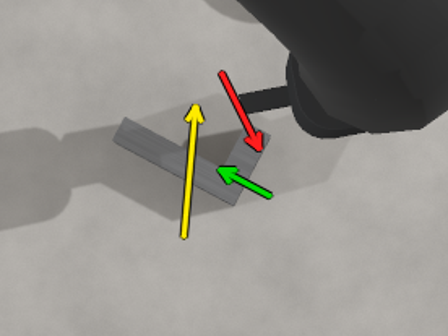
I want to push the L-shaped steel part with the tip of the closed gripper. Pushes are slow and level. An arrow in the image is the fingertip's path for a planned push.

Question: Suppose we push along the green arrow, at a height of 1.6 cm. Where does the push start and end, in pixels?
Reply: From (269, 195) to (220, 169)

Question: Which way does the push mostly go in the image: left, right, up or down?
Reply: left

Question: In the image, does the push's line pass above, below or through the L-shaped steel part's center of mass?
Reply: Through it

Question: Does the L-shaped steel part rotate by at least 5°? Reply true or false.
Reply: false
